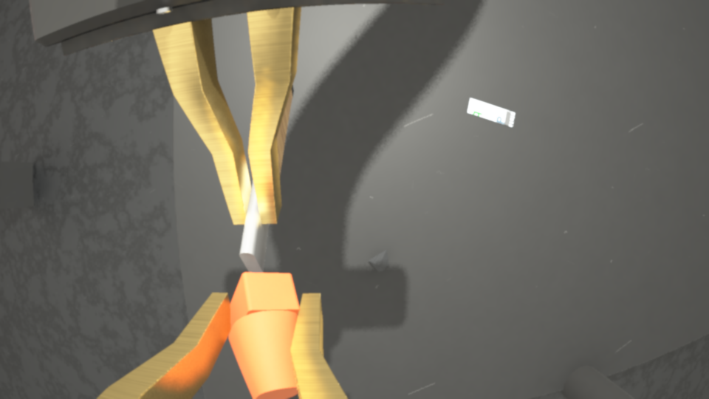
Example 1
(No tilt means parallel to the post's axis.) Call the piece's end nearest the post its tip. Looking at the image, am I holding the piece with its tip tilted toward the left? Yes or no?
Yes

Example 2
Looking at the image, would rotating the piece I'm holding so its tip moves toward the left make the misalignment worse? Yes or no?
Yes

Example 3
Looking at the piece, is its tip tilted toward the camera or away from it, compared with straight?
away

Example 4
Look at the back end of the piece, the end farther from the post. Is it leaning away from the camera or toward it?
Toward it

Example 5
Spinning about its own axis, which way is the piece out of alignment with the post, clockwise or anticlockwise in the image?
It's out clockwise.

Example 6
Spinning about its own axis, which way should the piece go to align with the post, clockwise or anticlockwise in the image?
It should go anticlockwise.

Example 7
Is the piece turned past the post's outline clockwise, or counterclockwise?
clockwise

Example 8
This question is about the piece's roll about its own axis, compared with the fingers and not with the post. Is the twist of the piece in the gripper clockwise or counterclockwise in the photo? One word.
clockwise

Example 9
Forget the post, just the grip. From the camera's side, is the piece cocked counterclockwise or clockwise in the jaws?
clockwise

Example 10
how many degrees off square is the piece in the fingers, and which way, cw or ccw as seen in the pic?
29° cw

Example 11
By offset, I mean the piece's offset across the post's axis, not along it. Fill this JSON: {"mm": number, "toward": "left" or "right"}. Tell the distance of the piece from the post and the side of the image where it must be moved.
{"mm": 3, "toward": "left"}

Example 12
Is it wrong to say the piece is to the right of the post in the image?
No
